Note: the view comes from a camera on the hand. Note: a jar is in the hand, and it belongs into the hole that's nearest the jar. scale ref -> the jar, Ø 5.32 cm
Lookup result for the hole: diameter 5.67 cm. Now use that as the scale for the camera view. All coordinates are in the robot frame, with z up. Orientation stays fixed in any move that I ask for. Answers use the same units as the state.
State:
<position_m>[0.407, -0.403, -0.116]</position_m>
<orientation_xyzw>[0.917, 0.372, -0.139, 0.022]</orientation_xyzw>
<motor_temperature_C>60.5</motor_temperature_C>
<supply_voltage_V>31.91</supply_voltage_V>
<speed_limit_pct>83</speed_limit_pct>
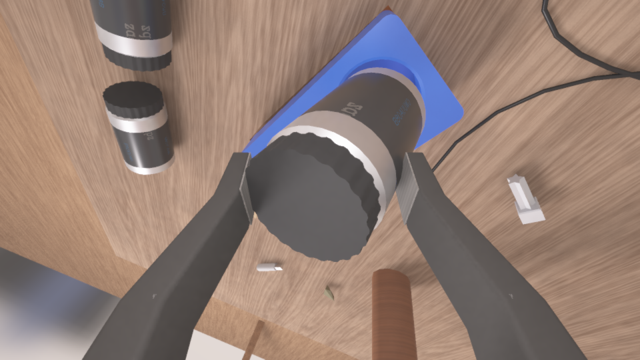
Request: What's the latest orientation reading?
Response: [0.917, 0.372, -0.139, 0.022]
